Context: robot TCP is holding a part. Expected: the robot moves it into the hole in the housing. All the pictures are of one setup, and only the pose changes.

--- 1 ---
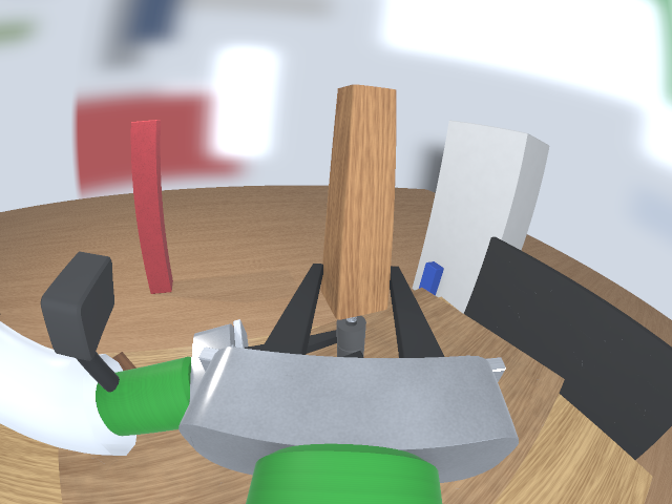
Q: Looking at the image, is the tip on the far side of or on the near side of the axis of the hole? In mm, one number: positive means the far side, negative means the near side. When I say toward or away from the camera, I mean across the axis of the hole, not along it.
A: -2.7
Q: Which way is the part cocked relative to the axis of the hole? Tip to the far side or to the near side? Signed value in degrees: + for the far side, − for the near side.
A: 0
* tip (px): (351, 319)
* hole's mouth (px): (351, 322)

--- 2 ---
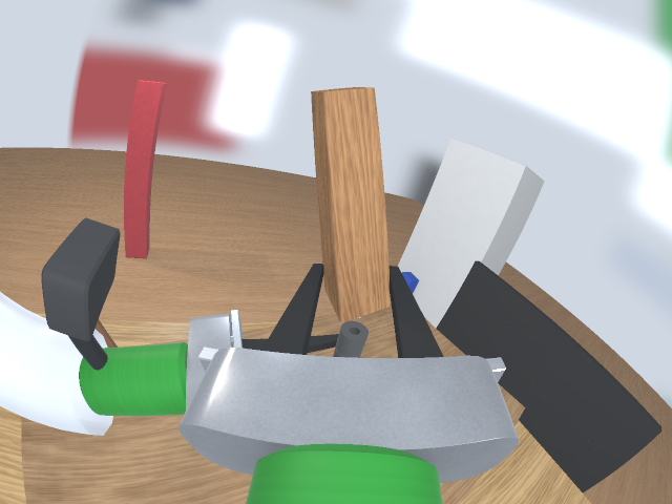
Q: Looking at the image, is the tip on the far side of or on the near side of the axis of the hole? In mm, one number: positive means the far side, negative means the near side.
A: +0.8
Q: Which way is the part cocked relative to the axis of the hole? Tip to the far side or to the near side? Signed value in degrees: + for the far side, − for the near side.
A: +12
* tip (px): (357, 314)
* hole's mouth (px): (354, 330)

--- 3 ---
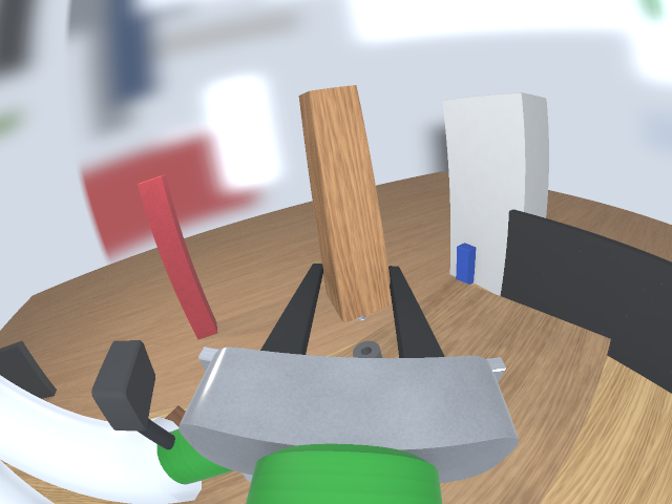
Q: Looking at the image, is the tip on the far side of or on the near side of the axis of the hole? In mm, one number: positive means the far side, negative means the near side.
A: +2.4
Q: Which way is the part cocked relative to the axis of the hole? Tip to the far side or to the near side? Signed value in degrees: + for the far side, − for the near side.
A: +5
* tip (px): (361, 317)
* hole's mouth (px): (366, 350)

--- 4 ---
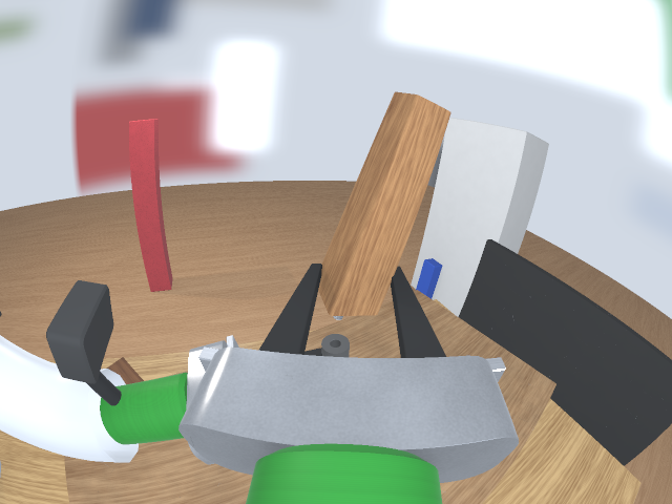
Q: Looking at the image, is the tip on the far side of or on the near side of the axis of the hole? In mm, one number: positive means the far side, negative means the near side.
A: -0.1
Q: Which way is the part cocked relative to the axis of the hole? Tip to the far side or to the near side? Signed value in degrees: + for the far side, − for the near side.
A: +1
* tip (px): (337, 316)
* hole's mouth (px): (335, 343)

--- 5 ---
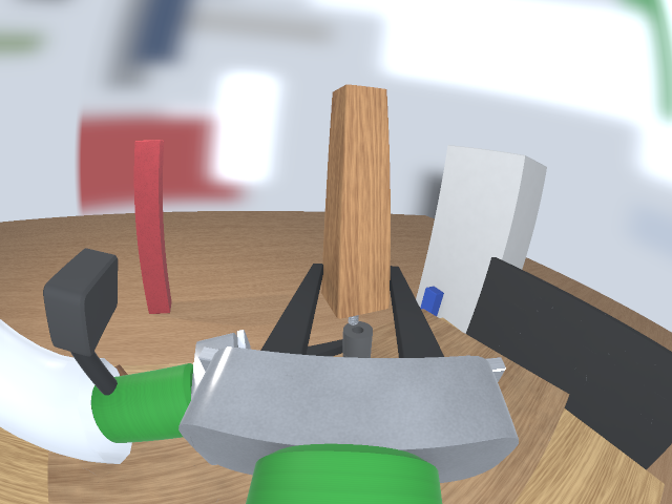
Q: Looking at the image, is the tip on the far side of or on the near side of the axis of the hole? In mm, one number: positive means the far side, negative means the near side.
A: -3.1
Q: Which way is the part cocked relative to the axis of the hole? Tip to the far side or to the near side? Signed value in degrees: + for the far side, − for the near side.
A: 0
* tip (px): (353, 322)
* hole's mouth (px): (358, 329)

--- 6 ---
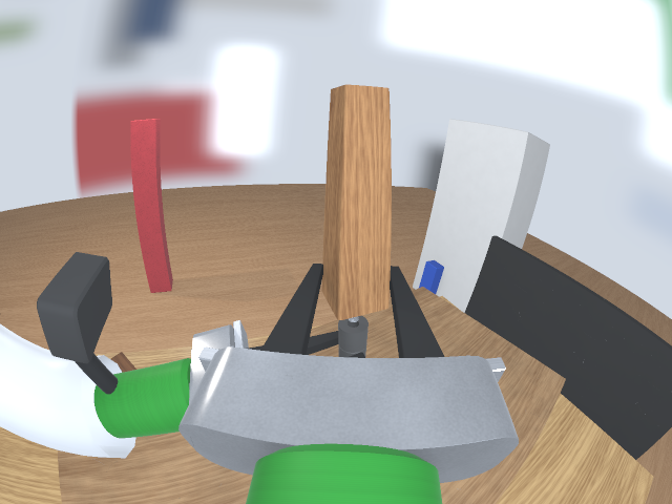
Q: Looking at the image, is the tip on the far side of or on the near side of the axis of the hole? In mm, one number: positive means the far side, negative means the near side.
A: 0.0
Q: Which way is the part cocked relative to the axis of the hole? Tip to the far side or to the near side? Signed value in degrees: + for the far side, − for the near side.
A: 0
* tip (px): (353, 319)
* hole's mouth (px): (353, 323)

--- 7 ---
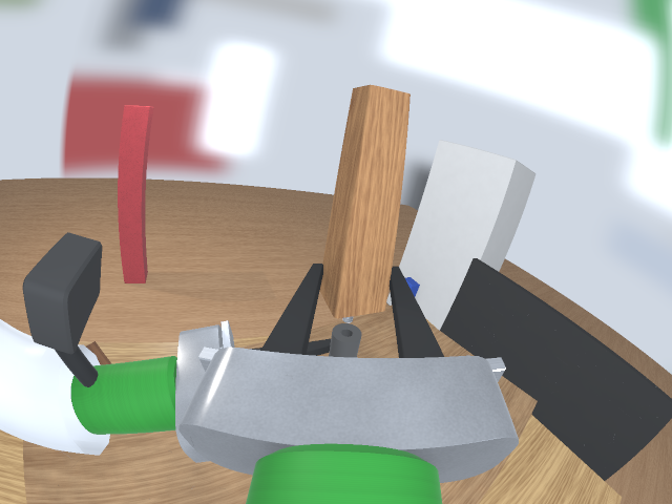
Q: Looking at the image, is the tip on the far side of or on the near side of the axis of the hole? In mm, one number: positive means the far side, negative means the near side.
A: +1.1
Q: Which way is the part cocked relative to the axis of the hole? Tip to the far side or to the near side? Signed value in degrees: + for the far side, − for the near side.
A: +1
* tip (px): (347, 320)
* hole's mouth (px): (347, 332)

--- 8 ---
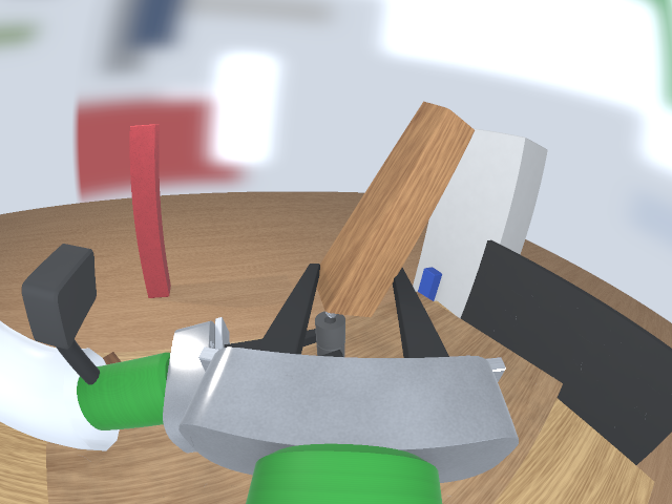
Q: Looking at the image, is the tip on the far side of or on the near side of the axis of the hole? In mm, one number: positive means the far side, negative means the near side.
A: +1.2
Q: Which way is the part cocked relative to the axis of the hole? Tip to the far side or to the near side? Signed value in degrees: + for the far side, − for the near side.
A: +4
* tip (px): (330, 314)
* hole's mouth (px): (330, 319)
